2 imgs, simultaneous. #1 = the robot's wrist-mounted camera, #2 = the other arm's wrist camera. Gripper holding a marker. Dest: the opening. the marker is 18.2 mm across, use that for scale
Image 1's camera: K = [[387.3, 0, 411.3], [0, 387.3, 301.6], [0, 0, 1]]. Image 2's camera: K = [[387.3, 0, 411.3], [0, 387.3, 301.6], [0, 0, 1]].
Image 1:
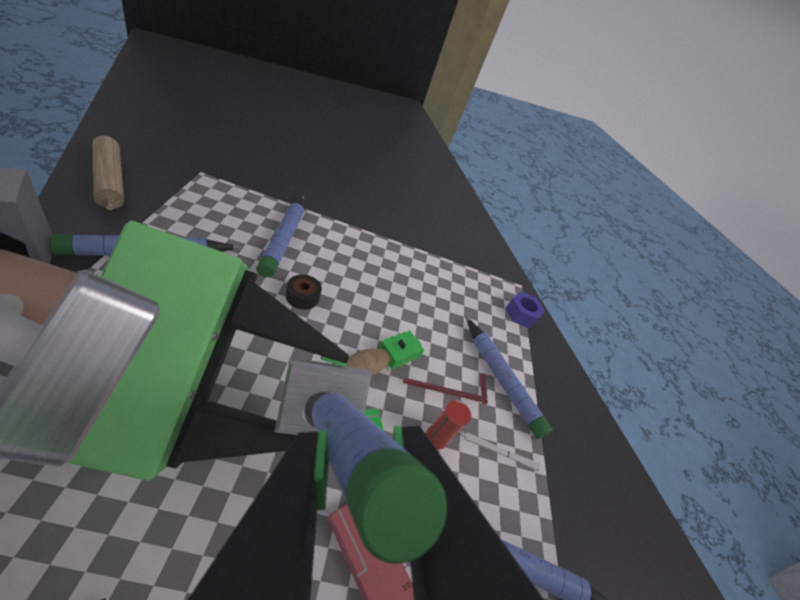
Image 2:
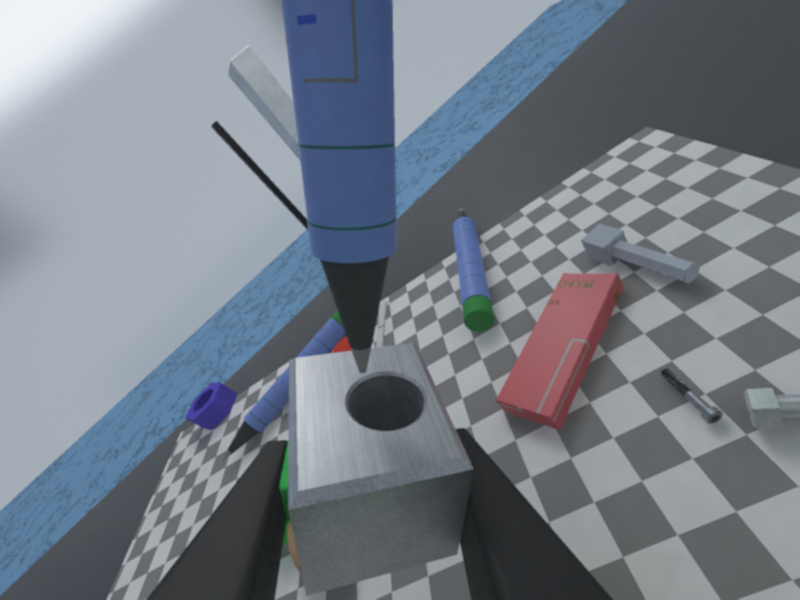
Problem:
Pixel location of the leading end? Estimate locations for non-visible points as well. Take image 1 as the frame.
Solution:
[324, 402]

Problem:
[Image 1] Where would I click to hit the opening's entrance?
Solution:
[322, 410]

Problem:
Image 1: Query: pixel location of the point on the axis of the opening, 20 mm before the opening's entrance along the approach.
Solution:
[322, 417]

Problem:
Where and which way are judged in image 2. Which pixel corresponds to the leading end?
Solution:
[362, 371]

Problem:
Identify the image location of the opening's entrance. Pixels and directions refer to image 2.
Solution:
[386, 398]

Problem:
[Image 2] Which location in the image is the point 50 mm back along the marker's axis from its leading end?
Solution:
[348, 160]

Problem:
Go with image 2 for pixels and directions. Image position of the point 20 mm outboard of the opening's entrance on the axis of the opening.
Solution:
[387, 338]

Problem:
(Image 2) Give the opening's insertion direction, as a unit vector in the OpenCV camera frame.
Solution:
[-0.04, 0.86, 0.51]

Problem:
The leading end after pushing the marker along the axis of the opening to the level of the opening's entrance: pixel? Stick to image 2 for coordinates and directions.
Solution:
[363, 402]

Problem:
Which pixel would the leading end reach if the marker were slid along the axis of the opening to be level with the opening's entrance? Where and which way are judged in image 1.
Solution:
[324, 399]

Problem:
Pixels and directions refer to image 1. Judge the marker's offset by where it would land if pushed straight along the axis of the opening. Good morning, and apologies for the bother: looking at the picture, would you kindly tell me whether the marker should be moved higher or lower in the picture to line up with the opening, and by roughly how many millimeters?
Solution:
Lower, by 6.1 mm

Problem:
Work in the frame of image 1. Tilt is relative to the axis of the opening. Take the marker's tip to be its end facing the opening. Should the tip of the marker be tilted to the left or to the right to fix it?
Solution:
The tip should be tilted to the right.

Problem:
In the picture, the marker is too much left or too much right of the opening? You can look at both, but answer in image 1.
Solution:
Too much right

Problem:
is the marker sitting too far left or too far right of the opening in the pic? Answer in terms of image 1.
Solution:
too far right

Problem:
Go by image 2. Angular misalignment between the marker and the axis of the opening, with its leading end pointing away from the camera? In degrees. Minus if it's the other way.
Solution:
-5

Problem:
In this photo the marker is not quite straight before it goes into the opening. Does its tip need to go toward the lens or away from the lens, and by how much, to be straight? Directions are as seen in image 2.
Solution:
Away from the lens, 5°

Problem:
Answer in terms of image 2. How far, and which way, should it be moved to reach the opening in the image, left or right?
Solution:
6.1 mm right

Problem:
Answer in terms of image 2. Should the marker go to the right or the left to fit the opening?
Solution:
It should go to the right.
